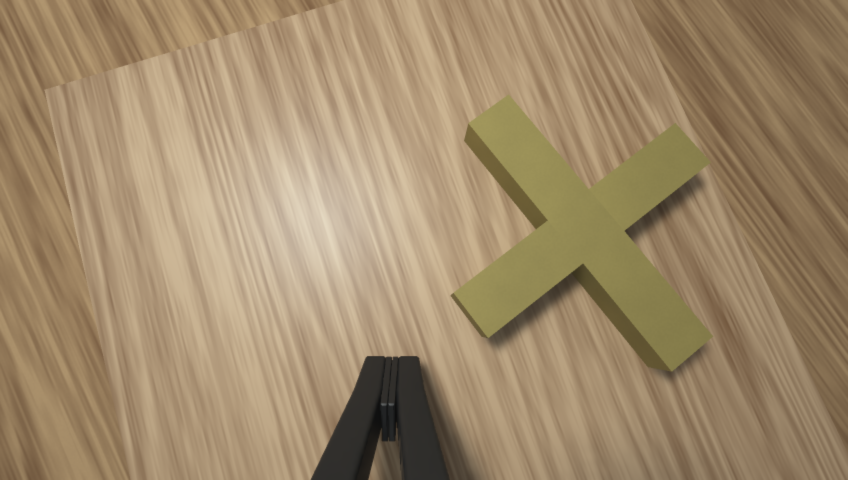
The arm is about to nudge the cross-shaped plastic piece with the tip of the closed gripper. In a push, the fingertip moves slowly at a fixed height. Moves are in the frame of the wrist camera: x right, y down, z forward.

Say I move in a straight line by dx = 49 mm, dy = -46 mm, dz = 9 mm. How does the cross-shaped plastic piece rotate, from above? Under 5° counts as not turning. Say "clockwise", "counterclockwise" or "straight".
clockwise

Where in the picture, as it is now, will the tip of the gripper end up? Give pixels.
(515, 252)

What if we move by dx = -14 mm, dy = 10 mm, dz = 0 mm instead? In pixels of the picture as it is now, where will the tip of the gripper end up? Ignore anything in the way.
(356, 399)

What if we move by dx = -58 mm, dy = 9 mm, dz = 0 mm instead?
(241, 397)
